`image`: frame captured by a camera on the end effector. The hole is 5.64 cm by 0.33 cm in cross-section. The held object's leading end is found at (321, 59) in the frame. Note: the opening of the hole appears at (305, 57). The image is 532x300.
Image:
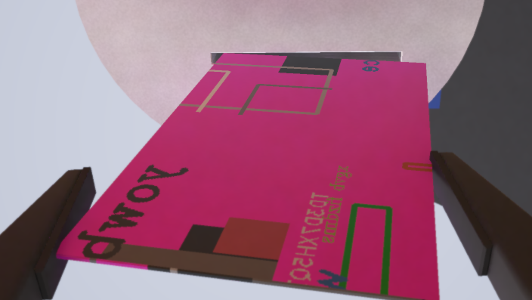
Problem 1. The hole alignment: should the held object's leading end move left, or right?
left

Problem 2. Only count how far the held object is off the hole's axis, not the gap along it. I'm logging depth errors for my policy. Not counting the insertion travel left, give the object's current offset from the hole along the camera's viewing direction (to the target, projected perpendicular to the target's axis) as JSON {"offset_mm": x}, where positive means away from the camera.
{"offset_mm": -6.1}

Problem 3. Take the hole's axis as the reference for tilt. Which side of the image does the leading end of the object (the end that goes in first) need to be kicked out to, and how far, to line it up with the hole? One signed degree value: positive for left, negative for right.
8°

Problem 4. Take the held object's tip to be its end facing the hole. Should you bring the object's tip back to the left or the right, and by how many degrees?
The left, 8°

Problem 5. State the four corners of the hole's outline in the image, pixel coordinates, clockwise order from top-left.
(211, 53), (401, 52), (400, 62), (212, 63)

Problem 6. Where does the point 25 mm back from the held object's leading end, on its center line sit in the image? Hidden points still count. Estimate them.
(306, 96)

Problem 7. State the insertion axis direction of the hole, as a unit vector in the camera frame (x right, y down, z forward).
[0.06, -0.46, 0.88]

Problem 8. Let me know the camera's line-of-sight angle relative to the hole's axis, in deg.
21 deg

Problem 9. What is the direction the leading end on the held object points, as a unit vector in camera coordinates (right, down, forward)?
[0.20, -0.45, 0.87]

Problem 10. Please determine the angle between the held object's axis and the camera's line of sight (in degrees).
22 deg

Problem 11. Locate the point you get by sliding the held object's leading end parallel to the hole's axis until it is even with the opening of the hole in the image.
(321, 38)

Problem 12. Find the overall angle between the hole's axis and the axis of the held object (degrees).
8 deg
